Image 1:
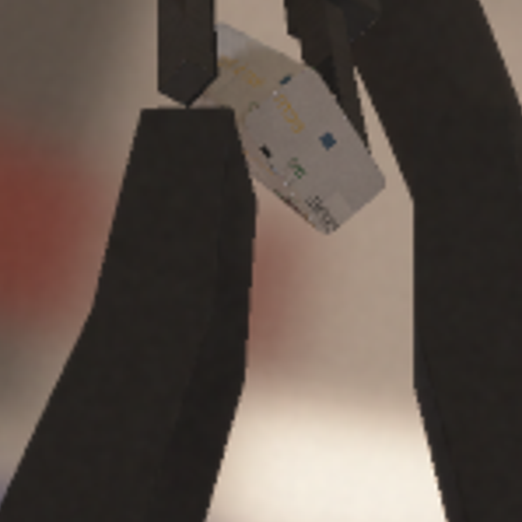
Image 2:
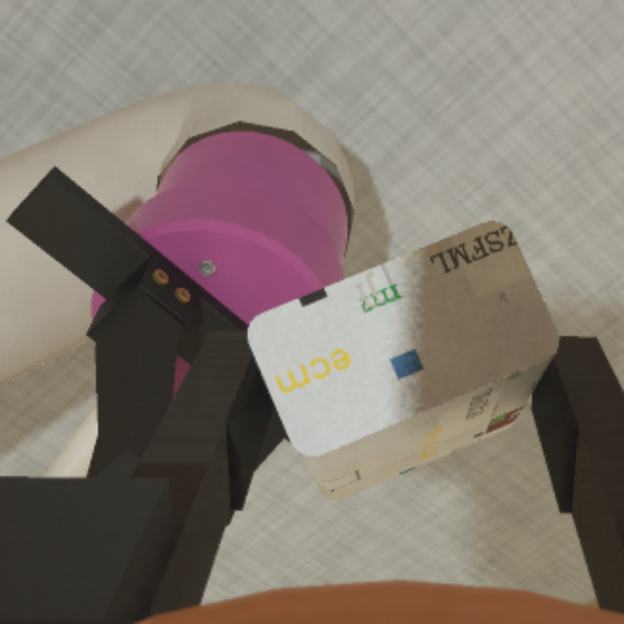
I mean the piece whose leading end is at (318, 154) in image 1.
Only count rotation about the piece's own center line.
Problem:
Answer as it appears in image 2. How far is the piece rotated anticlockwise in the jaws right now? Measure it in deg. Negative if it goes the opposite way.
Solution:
24
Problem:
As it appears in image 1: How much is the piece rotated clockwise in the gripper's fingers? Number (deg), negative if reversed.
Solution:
24
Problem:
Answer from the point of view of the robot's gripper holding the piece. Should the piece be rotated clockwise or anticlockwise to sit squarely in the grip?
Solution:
Clockwise
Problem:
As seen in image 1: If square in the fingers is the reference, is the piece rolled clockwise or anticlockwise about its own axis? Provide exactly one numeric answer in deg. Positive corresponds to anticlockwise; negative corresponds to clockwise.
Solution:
-24
